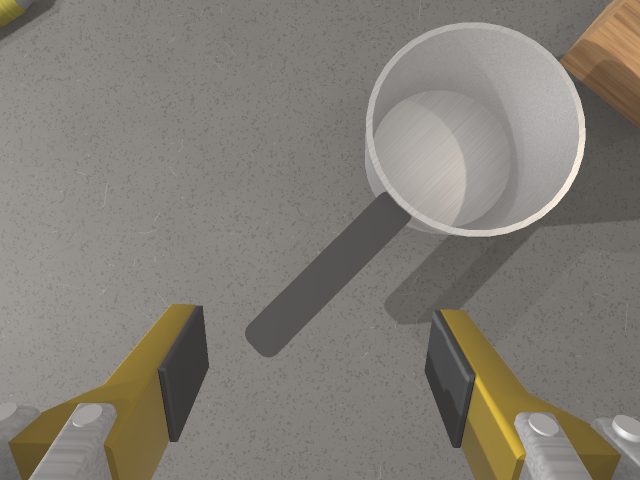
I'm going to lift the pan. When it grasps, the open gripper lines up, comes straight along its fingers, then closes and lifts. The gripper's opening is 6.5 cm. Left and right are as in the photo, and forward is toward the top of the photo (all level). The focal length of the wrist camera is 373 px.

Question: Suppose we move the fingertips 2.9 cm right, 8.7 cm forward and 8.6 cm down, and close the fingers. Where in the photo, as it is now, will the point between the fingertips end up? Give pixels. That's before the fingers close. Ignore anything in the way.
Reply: (372, 144)

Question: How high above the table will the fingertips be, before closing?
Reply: 6.7 cm

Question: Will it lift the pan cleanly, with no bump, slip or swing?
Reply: No.
